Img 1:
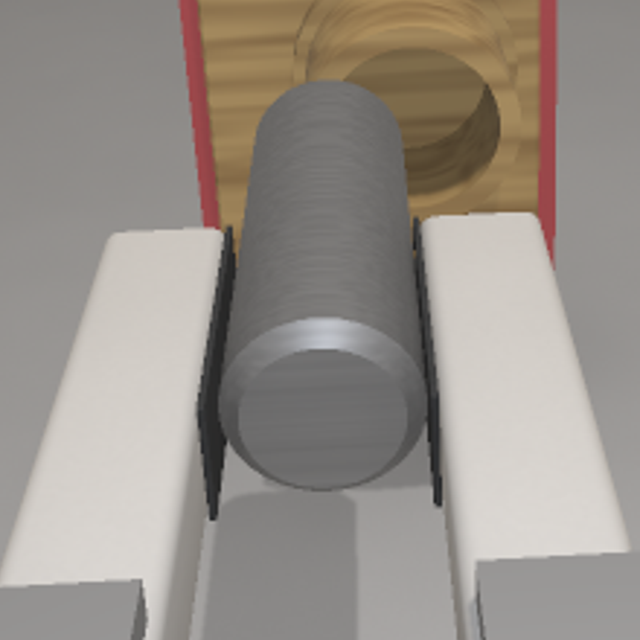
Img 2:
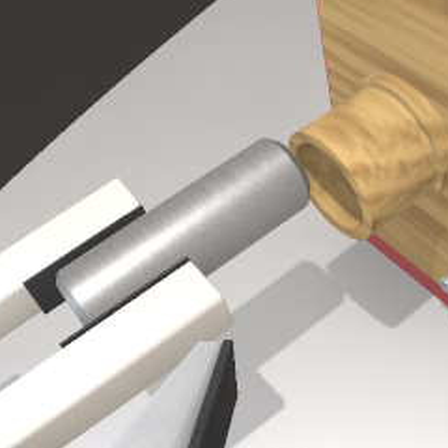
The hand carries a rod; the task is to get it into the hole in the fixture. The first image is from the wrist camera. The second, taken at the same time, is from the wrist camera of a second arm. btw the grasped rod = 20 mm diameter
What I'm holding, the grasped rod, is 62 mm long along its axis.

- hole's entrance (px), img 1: (412, 130)
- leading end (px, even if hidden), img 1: (328, 142)
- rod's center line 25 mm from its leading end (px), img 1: (326, 230)
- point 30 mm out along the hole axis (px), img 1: (424, 235)
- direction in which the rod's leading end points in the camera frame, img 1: [-0.04, -0.40, 0.92]
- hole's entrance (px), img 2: (328, 187)
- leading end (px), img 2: (289, 168)
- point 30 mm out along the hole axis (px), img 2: (226, 259)
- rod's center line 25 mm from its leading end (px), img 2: (206, 224)
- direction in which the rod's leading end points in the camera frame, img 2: [0.74, -0.51, 0.43]
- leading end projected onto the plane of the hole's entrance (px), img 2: (298, 162)
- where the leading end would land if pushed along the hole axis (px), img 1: (328, 133)

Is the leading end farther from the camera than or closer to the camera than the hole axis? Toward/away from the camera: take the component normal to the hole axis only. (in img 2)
farther

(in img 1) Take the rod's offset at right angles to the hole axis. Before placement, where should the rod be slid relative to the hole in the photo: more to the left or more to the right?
It should be slid more to the right.
